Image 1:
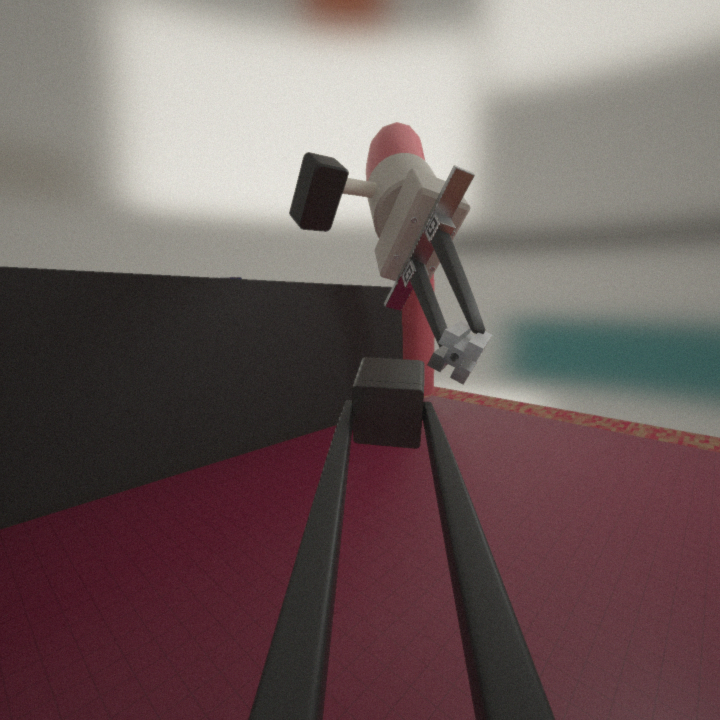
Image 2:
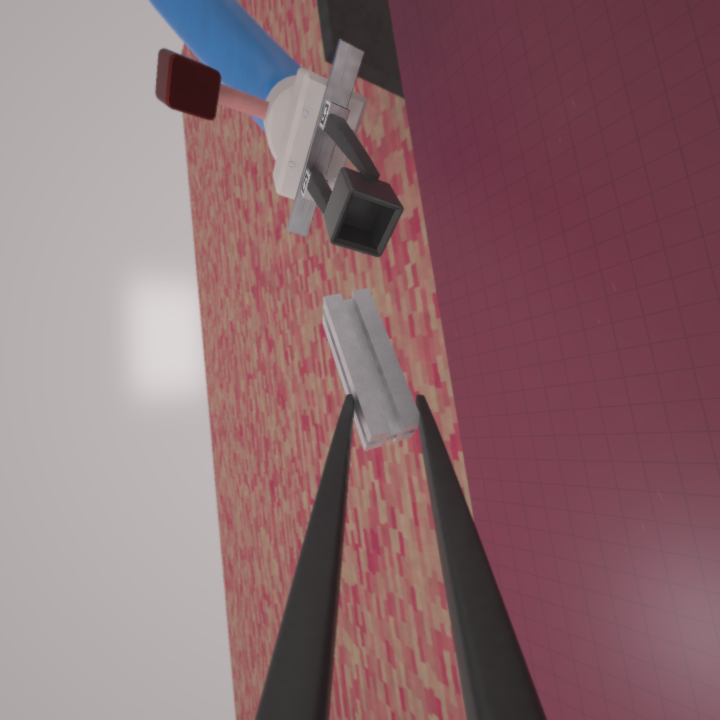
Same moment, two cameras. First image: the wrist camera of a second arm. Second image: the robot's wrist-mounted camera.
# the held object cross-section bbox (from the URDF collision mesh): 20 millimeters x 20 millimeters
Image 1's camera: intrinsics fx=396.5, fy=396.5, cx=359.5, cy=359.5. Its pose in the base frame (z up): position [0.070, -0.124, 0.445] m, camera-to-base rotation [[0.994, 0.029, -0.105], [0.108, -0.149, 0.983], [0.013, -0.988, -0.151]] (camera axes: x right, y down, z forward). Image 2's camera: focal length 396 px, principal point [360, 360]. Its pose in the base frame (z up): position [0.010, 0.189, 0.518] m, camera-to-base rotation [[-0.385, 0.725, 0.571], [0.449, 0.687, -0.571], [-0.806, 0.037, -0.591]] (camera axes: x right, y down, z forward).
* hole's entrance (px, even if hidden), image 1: [392, 385]
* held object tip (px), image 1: [454, 357]
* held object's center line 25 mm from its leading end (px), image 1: [461, 350]
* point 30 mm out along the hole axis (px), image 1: [396, 357]
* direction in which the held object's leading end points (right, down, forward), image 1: [-0.37, 0.16, -0.91]
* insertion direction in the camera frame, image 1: [-0.15, 0.42, -0.89]
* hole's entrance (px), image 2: [366, 225]
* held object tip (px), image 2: [344, 305]
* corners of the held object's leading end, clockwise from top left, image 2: [323, 296], [368, 287], [363, 314], [322, 322]
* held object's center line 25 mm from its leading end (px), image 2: [362, 353]
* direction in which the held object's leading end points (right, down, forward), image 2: [-0.31, -0.86, 0.41]
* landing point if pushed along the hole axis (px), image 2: [336, 274]
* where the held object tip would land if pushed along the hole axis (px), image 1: [457, 382]
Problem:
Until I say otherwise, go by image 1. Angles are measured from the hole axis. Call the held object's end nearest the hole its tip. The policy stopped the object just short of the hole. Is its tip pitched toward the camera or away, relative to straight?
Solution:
Its tip is pitched toward the camera.
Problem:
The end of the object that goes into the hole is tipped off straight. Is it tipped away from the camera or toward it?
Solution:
toward
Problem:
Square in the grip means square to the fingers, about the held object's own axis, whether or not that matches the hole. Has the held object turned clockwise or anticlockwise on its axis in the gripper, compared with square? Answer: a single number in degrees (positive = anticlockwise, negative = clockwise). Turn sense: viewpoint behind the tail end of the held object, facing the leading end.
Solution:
-8
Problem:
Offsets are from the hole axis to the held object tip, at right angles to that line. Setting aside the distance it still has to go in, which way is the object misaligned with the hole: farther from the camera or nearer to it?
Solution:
Nearer
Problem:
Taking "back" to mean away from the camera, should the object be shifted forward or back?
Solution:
back
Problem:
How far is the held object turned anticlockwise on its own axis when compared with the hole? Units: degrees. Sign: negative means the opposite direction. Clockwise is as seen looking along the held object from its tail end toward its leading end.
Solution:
21
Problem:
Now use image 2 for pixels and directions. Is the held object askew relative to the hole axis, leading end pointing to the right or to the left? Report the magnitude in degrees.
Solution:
left, 3°
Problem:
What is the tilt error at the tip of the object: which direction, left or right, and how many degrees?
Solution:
Left, 3°
